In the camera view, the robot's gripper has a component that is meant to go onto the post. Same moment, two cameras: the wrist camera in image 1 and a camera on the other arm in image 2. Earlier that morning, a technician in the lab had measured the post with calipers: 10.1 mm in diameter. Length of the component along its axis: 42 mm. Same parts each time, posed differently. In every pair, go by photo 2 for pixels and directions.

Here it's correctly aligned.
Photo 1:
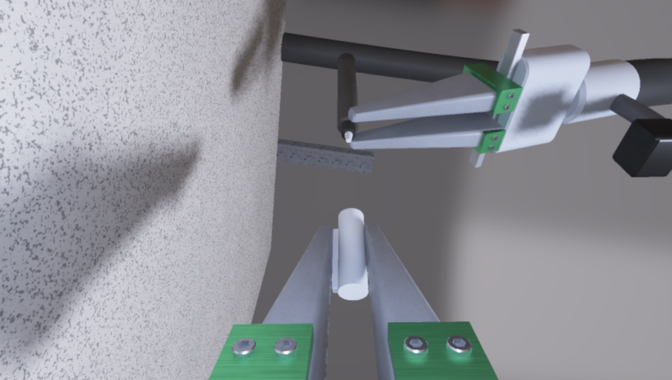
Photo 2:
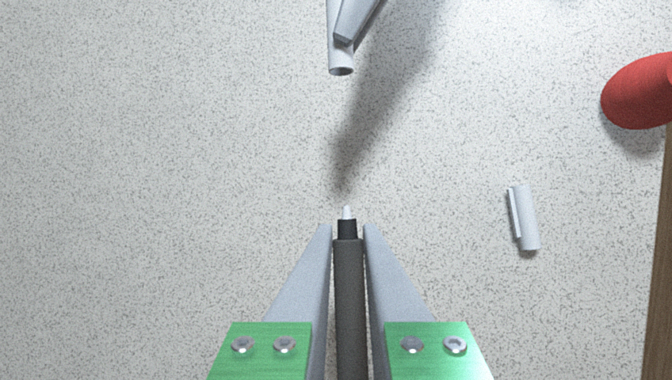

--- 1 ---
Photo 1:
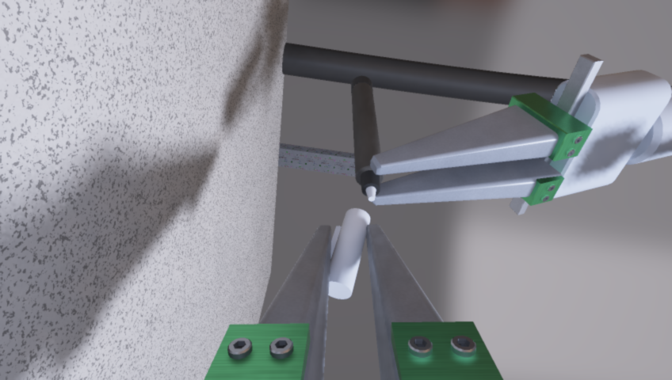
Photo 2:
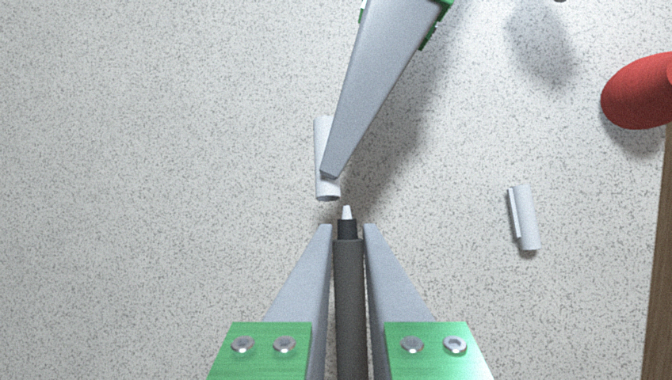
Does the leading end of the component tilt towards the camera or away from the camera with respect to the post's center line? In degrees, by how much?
Towards, 14°
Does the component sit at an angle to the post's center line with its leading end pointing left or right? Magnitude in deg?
Right, 1°
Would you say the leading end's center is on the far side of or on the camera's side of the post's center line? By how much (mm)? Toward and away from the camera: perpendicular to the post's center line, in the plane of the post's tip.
Far side, 6.4 mm

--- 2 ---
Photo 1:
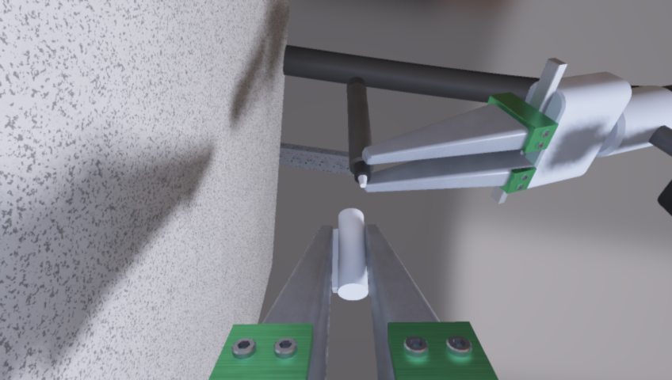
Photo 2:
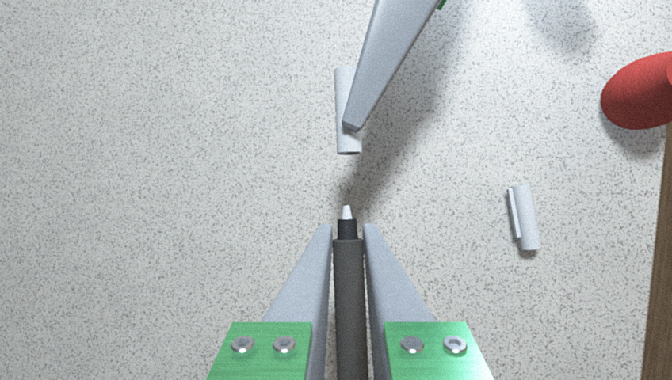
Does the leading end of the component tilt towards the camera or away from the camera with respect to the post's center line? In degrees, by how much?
0°
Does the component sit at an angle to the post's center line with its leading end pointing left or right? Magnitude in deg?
0°
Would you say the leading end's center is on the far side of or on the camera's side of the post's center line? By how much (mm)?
Far side, 7.4 mm
